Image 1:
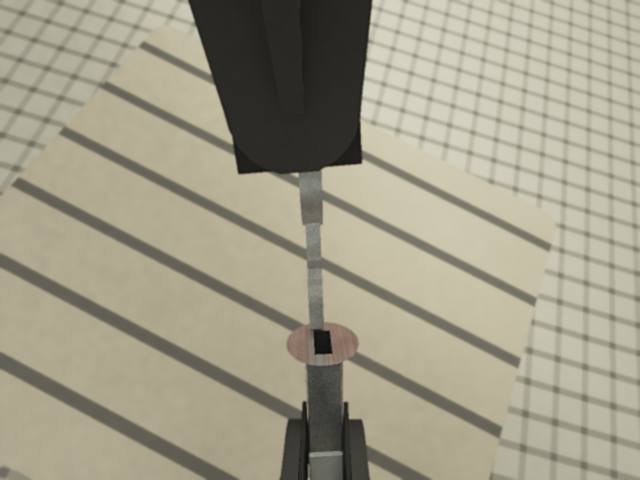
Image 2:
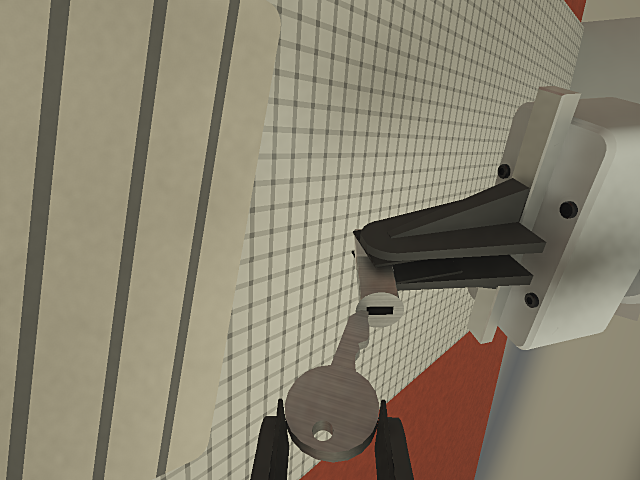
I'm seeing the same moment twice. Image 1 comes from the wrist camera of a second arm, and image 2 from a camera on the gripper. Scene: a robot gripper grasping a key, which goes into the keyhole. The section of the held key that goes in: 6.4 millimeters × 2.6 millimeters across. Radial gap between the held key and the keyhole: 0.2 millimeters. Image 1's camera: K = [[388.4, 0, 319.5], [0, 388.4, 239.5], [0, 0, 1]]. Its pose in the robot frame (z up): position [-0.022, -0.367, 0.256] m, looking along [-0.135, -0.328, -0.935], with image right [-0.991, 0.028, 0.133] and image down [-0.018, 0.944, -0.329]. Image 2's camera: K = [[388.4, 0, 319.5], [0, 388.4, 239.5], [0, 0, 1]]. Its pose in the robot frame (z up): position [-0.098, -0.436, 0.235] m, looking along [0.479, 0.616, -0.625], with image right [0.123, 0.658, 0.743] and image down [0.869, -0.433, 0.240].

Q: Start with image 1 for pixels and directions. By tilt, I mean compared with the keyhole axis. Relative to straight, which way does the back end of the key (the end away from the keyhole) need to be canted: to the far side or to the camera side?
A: Camera side

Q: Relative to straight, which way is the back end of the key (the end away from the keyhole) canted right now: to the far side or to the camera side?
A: Far side

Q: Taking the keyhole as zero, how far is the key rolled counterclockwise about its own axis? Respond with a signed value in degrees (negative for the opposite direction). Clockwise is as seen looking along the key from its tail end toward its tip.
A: -2

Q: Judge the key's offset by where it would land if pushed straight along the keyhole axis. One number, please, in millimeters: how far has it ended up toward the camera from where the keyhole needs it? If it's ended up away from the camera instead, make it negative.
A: -3.9 mm

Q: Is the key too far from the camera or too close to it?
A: Too far from the camera, by 3.9 mm.

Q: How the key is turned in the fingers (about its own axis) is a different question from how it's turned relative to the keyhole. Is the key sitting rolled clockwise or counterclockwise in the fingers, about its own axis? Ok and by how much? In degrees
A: 0 degrees

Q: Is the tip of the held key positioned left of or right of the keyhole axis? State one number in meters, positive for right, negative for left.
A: -0.0009
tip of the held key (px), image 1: (316, 327)
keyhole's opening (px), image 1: (322, 342)
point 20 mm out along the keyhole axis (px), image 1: (320, 232)
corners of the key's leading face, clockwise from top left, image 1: (309, 326), (324, 325), (324, 328), (309, 329)
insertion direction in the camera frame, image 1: [0.02, 0.94, 0.35]
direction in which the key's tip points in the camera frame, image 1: [0.04, 1.00, 0.05]
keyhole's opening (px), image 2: (379, 310)
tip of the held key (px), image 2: (364, 314)
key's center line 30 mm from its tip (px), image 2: (328, 418)
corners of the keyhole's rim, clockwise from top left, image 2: (366, 306), (393, 306), (392, 314), (366, 315)
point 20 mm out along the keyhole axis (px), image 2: (389, 376)
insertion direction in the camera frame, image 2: [0.02, -0.56, 0.83]
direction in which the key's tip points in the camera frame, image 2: [0.33, -0.54, 0.77]
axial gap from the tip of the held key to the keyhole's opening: 0.0005 m
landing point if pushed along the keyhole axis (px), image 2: (364, 313)
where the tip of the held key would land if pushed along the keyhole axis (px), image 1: (317, 329)
